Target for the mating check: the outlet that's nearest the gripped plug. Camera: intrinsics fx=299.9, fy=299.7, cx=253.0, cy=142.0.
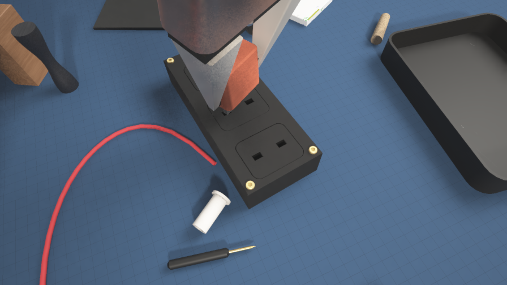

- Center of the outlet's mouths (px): (238, 106)
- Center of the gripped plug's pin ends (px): (236, 102)
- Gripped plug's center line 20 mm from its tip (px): (233, 86)
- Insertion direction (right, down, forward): [0.02, 0.52, 0.85]
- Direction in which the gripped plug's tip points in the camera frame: [0.06, 0.52, 0.86]
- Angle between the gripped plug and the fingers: 14.1 deg
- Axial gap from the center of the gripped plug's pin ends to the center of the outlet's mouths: 7.4 mm
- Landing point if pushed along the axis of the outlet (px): (237, 108)
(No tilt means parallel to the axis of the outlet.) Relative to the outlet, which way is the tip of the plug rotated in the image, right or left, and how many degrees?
Right, 2.2 degrees
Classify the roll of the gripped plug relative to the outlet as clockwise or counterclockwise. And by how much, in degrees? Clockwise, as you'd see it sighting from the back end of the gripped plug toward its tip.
21.7 deg counterclockwise
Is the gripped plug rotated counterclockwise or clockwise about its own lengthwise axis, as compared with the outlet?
Counterclockwise
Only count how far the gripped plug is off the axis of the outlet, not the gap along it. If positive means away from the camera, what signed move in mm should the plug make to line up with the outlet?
+2.0 mm
